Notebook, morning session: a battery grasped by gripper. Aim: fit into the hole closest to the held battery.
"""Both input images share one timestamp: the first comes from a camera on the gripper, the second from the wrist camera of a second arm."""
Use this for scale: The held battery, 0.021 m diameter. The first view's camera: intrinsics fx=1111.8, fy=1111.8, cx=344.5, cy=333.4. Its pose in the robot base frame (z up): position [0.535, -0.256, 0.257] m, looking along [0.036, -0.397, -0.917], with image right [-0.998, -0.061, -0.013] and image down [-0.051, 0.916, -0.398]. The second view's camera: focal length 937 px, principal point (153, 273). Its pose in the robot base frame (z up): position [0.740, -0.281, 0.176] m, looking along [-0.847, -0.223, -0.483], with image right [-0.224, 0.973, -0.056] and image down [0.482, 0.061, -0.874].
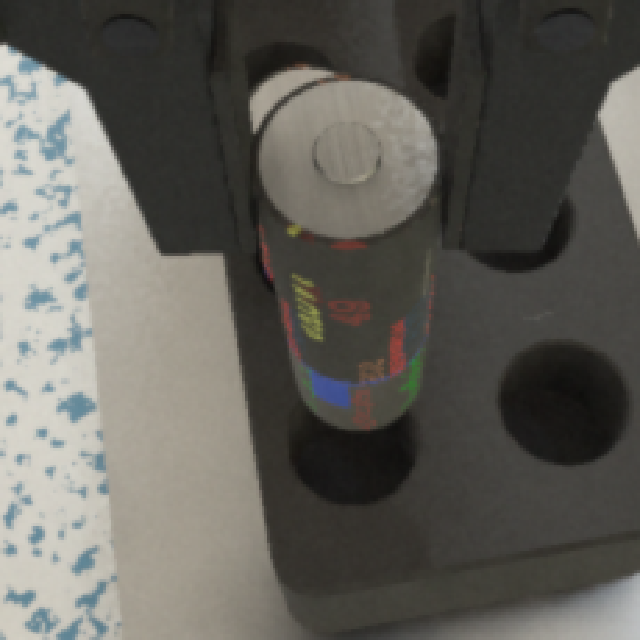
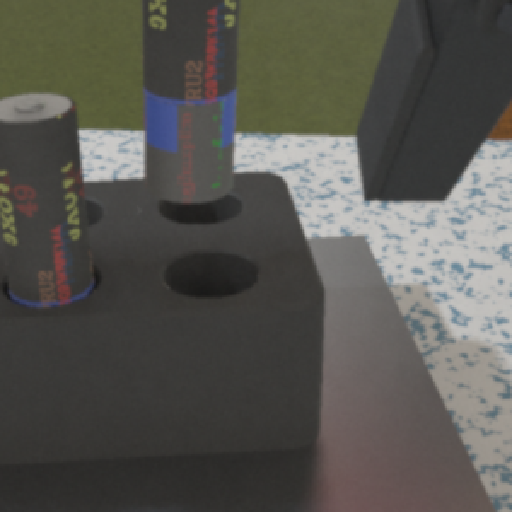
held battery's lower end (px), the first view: (359, 369)
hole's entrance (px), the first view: (353, 440)
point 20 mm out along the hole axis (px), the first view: (352, 402)
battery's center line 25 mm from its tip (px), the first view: (356, 313)
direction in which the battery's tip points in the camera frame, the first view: [0.03, 0.35, 0.94]
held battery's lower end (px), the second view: (188, 185)
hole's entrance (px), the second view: (210, 272)
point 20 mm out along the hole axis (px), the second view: (208, 198)
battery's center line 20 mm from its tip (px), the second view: (189, 105)
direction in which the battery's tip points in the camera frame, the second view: [0.01, 0.86, 0.50]
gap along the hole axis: 0.0229 m
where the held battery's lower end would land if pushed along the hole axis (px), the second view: (192, 269)
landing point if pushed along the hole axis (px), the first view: (359, 415)

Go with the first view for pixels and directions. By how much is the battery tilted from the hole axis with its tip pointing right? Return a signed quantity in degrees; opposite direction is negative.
1

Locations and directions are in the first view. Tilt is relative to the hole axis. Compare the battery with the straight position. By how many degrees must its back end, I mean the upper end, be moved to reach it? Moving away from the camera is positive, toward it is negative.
+3°

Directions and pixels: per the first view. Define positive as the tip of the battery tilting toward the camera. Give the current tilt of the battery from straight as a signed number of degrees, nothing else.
-3

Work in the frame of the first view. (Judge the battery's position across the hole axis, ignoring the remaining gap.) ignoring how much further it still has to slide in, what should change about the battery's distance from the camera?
make it closer

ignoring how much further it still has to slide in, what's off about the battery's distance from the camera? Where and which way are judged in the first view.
it's too far
